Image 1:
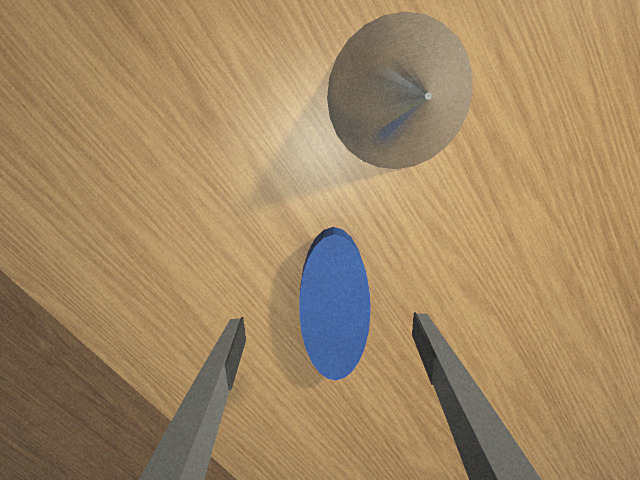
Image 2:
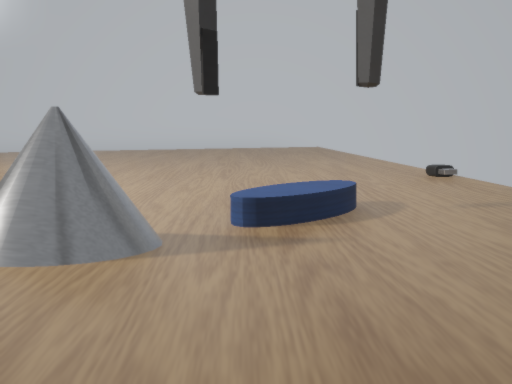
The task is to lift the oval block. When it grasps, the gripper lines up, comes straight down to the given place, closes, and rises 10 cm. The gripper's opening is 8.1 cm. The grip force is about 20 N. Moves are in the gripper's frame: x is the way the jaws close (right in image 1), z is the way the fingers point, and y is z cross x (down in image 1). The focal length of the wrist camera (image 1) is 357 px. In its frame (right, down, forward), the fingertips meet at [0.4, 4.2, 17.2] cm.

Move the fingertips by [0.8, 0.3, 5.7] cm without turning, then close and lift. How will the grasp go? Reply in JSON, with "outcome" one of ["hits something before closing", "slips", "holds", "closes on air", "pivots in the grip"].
{"outcome": "holds"}
